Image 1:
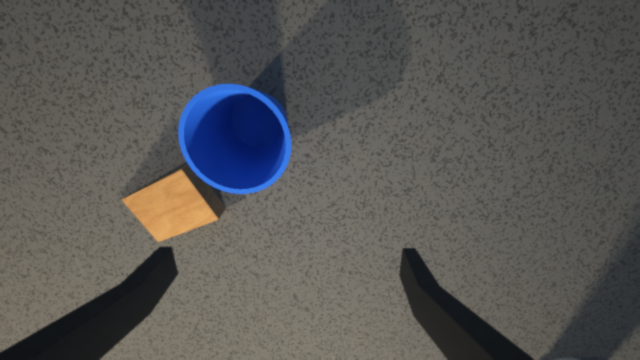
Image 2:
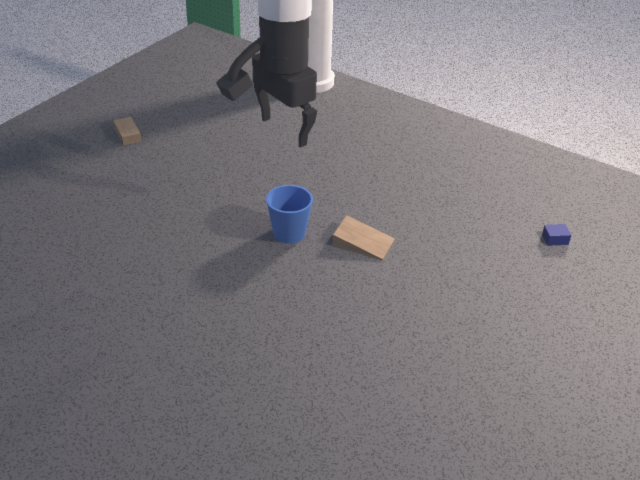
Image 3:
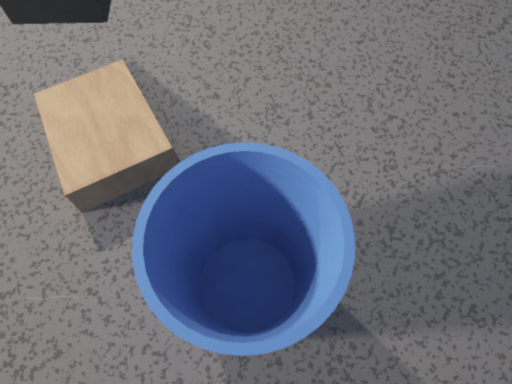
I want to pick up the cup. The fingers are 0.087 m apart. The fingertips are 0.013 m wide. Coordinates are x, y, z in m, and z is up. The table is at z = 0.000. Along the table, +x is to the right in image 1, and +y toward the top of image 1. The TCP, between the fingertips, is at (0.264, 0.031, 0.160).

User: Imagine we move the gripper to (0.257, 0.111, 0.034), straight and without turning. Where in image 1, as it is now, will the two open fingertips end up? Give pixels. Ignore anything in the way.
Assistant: (232, 48) and (358, 47)

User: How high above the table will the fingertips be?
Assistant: 0.034 m

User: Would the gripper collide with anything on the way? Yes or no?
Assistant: Yes

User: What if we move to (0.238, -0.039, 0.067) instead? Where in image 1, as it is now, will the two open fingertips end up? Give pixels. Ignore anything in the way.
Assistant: (217, 256) and (328, 257)

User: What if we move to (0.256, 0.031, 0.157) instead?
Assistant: (159, 255) and (377, 256)

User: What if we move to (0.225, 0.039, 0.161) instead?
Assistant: (66, 246) and (297, 247)

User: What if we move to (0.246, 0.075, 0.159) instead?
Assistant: (96, 151) and (358, 150)
